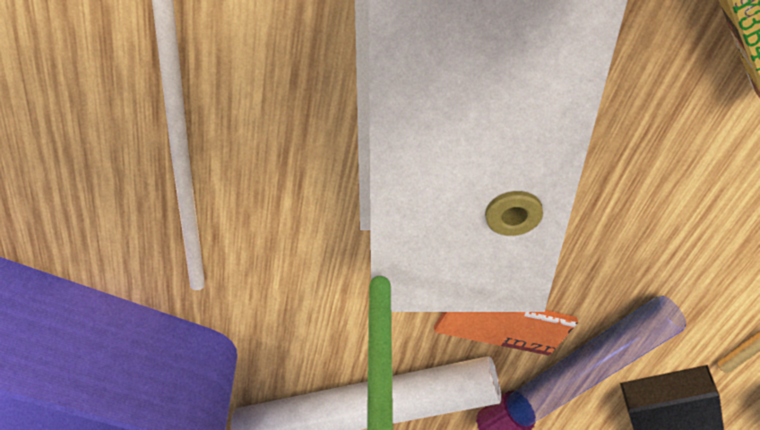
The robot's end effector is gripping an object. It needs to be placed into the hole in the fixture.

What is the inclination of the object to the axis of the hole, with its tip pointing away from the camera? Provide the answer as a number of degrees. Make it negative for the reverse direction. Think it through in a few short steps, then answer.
If it were straight, the object would be seen about 49° from end-on
It's seen about 48° from end-on
Its back end leans 49 - 48 = 1° nearer to the camera, so its tip points further from the camera
So: 1
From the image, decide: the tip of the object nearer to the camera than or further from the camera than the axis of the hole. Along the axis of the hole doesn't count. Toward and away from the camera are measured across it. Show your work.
Tip at (380, 278), hole at (514, 217)
Gap along the axis ≈ 0.2 mm
Pushed straight in, it lands at (379, 277)
Its miss has a component of 47.3 px further from the camera
Scale that way ≈ 3.77 px/mm
Offset = 47.3 / 3.77 = 12.5 mm
So: Further
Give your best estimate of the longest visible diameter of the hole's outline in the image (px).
27 px
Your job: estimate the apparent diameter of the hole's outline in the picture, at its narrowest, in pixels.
18 px
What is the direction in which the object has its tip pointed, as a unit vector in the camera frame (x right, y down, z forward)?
[0.00, -0.68, 0.74]
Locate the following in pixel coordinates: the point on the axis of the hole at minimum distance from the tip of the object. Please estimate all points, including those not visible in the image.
(515, 218)
